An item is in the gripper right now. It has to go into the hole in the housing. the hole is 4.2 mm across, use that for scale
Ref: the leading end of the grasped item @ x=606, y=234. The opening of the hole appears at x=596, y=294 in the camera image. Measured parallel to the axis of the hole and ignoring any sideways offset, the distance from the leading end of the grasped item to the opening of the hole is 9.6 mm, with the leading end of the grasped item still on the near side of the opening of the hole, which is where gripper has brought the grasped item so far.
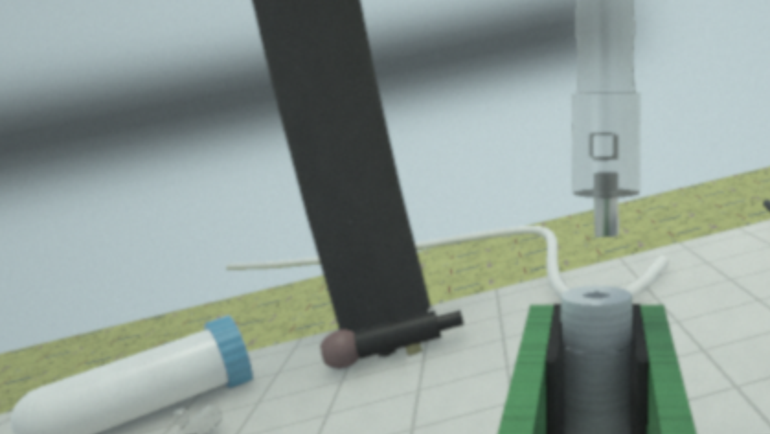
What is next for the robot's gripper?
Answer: Move the item 1.6 mm left and 0.9 mm away from the camera. Then slide it straight in.
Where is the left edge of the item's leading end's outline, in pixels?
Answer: x=594, y=234
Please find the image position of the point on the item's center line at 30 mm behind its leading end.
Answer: x=605, y=31
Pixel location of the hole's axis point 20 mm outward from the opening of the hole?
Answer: x=595, y=166
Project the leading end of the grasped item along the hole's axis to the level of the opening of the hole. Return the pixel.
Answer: x=606, y=296
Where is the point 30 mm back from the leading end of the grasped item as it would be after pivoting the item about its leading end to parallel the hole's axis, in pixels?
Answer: x=605, y=31
